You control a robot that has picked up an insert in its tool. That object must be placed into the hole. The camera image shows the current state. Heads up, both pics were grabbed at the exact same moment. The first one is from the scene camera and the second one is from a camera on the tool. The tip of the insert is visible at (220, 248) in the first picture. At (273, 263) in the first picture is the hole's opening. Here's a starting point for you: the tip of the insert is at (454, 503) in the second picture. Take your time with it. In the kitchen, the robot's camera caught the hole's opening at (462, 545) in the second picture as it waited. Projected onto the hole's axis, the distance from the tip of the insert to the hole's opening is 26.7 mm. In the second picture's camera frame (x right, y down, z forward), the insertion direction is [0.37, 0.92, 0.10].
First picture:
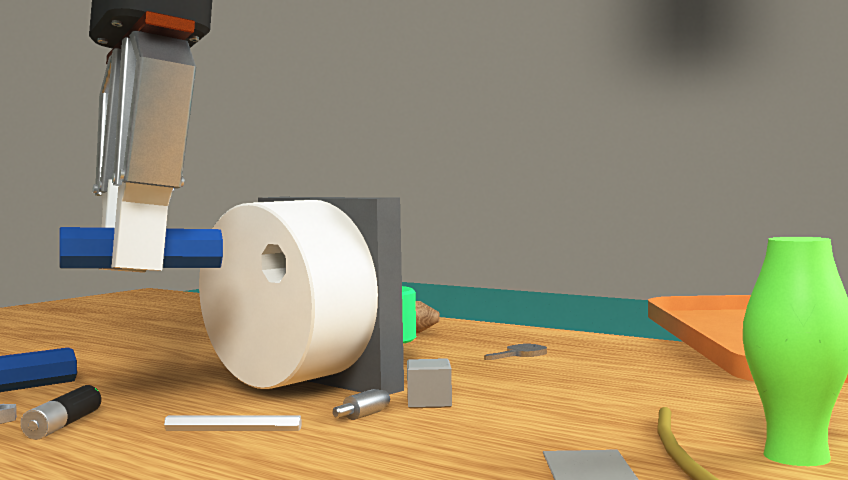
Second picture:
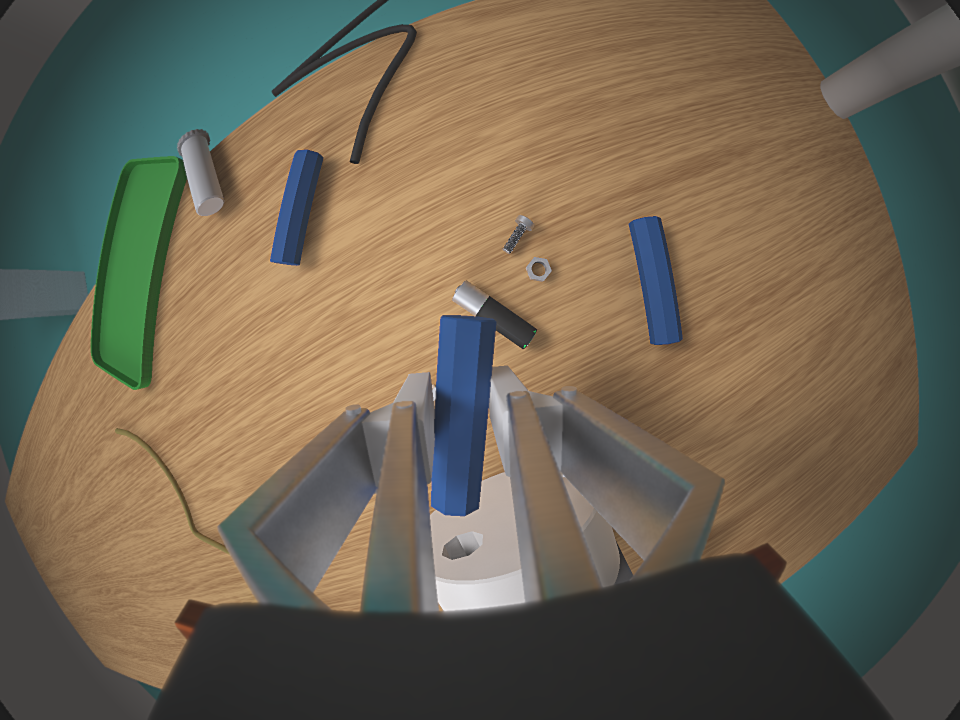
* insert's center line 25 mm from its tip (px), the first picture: (168, 248)
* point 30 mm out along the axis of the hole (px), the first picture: (225, 268)
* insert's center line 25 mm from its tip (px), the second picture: (458, 449)
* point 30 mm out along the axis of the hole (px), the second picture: (436, 492)
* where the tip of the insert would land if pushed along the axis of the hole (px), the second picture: (479, 551)
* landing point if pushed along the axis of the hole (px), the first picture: (262, 245)

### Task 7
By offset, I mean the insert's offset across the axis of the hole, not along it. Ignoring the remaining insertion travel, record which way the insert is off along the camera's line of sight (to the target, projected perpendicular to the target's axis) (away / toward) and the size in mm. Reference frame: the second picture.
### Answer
Toward, 11.5 mm

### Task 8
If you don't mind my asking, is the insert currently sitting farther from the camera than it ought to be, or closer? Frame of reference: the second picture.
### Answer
closer

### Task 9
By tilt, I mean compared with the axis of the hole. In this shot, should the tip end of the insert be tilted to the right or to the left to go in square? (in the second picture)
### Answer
It should be tilted to the right.

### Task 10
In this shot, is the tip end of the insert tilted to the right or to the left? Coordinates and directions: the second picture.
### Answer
It's tilted to the left.

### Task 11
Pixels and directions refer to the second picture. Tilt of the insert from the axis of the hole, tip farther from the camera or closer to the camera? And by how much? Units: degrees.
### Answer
12° farther

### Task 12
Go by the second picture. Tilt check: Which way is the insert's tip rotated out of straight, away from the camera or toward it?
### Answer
The tip is rotated 12° away from the camera.

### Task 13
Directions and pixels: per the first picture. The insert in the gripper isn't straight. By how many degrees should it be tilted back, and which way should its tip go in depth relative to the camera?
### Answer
26°, tip away from the camera

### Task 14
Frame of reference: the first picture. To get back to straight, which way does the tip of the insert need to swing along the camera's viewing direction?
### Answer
Away from the camera

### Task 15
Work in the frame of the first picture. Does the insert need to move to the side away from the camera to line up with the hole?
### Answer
No

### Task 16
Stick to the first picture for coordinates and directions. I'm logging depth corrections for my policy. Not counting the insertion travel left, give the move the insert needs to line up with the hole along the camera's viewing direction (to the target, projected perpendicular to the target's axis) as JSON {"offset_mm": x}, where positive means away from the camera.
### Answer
{"offset_mm": -7.6}
